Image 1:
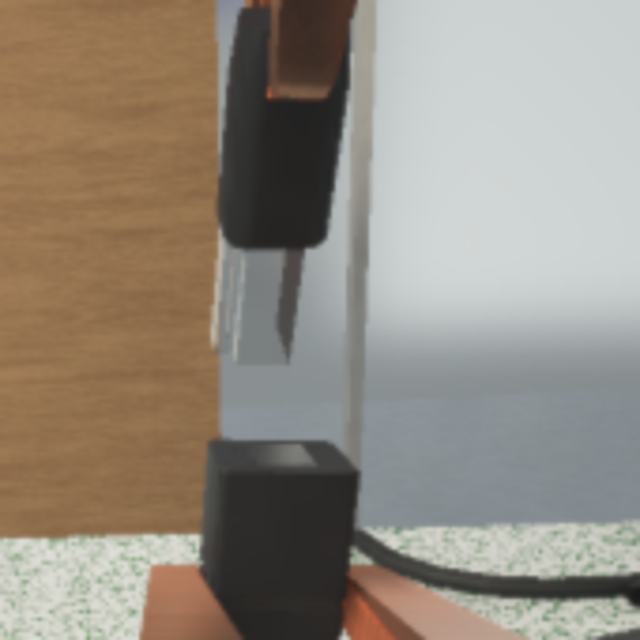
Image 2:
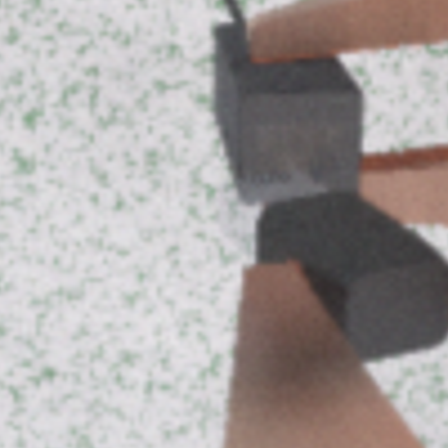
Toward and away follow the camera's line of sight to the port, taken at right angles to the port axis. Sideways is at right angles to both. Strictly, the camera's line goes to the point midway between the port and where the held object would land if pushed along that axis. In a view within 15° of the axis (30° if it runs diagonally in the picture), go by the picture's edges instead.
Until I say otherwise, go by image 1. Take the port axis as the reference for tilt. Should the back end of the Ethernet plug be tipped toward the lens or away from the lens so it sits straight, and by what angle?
Away from the lens, 18°
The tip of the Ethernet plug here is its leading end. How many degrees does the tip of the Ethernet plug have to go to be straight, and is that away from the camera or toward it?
18°, toward the camera
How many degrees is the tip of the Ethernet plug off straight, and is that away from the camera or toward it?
18°, away from the camera
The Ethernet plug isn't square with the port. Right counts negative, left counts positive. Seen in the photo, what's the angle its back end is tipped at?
-2°
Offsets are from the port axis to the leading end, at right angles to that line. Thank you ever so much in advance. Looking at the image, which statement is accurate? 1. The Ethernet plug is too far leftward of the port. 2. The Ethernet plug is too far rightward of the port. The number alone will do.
1
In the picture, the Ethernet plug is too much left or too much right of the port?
Too much left
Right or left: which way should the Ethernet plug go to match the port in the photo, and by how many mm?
Right, 4 mm
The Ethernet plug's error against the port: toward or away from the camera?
Away
